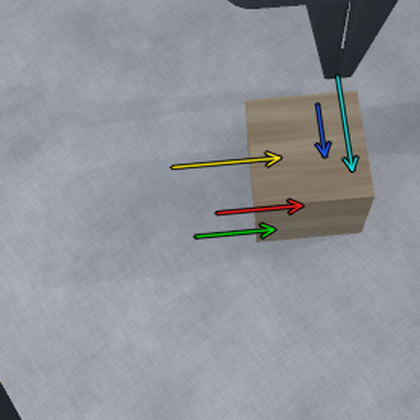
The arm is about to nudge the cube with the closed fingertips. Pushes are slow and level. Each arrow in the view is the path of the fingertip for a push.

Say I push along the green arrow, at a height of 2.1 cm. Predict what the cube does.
It slides, and turns counterclockwise by about 25° (seen from above).

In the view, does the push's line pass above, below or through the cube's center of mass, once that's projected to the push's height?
Below it

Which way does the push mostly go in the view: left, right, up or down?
right
